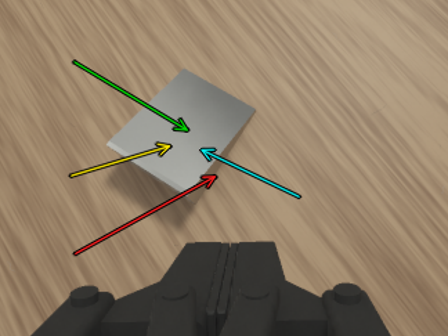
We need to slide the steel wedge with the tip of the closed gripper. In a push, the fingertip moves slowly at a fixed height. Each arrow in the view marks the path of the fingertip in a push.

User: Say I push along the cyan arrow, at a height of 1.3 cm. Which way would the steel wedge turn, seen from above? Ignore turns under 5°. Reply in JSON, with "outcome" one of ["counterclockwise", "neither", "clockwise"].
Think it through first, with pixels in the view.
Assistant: The push goes from (299, 196) to (202, 150).
In the view, it goes mostly left.
The center of mass is at (178, 141).
The push's line passes through the center of mass.
Pushing left, through the center of mass, slides it with almost no turn.
Answer: {"outcome": "neither"}
